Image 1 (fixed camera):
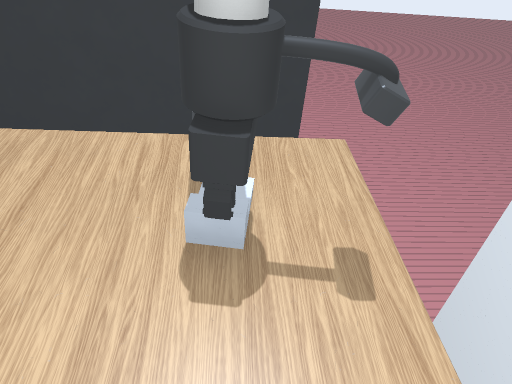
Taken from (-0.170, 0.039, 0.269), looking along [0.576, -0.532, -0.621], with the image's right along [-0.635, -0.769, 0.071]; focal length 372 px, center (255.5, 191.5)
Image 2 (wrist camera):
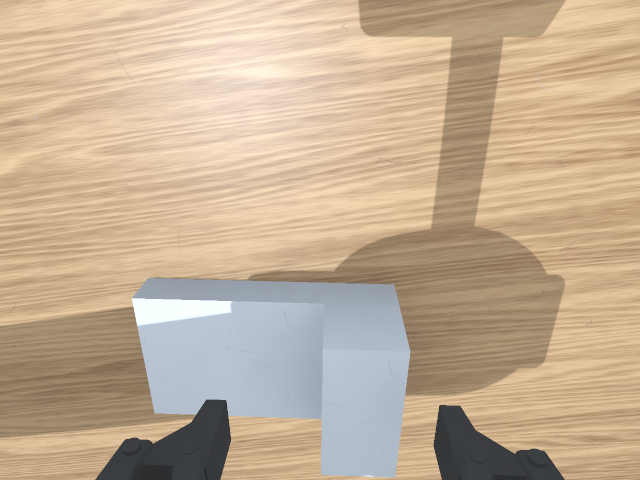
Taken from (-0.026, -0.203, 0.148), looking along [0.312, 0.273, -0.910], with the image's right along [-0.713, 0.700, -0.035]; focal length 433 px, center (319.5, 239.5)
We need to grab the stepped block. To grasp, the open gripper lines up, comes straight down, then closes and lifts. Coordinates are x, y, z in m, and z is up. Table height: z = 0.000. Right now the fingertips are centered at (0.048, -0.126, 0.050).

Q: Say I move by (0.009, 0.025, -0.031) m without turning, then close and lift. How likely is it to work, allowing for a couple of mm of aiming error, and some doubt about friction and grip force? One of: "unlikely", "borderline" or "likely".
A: likely
